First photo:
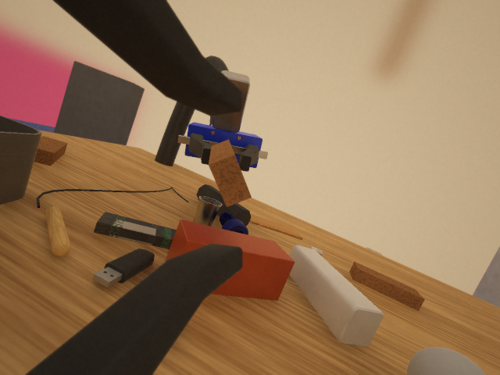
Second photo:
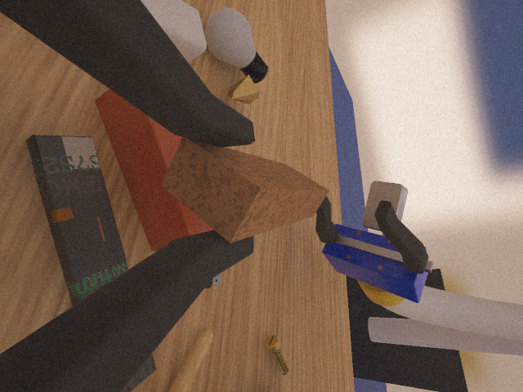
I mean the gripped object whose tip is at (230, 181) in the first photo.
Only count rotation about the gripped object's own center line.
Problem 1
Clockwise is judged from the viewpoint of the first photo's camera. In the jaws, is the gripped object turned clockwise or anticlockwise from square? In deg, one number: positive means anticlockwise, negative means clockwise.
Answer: 32

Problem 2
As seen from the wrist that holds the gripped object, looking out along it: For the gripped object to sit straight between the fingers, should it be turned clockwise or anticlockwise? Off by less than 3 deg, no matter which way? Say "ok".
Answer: Anticlockwise
